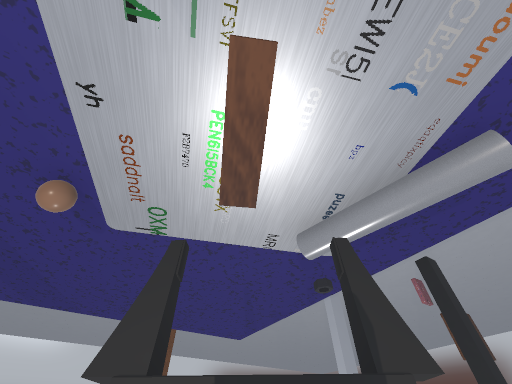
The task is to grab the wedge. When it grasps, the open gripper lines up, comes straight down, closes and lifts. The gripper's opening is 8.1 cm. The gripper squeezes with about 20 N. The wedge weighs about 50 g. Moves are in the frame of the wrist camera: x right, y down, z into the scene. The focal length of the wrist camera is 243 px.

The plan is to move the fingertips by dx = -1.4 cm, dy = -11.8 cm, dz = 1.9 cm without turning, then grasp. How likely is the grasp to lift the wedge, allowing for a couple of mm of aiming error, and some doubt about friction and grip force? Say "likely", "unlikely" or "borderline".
borderline
